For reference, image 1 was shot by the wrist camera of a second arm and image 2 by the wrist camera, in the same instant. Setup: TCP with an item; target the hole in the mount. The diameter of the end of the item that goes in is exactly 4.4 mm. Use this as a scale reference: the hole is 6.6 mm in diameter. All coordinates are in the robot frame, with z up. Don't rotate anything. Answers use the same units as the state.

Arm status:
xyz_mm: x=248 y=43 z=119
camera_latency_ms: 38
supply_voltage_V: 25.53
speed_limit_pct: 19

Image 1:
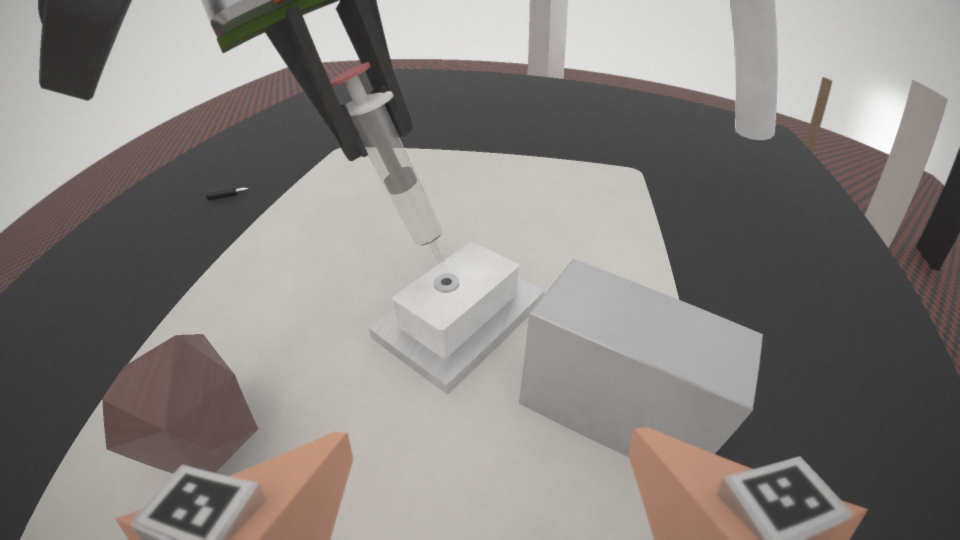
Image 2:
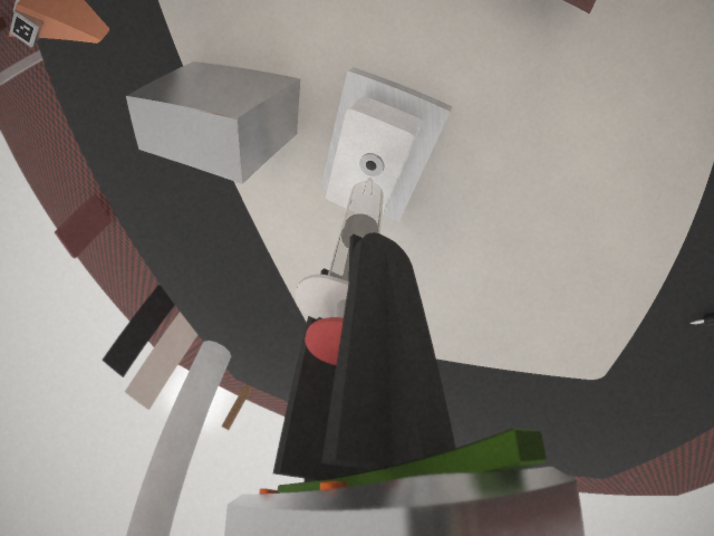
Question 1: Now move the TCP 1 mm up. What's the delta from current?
x=0 y=0 z=1
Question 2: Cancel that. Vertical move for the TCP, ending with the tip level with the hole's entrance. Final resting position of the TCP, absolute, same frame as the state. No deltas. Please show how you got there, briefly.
Now at x=248 y=43 z=119
Move by x=0 y=0 z=-12
x: 248 + 0 = 248
y: 43 + 0 = 43
z: 119 - 12 = 107
=> x=248 y=43 z=107
